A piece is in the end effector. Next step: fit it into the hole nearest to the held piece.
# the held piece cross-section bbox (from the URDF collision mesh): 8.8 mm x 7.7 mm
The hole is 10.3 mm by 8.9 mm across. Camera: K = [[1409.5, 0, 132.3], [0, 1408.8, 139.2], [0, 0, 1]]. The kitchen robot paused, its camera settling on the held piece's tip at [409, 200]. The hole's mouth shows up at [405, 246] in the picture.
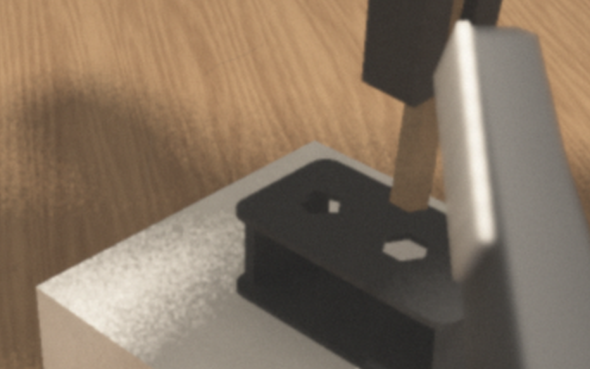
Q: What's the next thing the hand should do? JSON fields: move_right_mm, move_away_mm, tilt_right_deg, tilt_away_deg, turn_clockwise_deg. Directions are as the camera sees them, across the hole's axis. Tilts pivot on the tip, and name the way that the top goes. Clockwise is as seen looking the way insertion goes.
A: {"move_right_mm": -0.3, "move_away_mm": -0.3, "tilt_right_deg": -4, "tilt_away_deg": 3, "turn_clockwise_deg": 2}
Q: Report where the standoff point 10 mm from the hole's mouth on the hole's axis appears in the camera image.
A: [407, 206]
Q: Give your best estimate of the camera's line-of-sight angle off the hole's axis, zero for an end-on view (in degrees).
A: 55.5°
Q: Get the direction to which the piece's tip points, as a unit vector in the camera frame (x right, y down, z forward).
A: [-0.01, 0.82, 0.57]
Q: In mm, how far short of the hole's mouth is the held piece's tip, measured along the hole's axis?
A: 11.4 mm
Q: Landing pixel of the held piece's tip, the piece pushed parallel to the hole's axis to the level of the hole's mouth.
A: [406, 246]
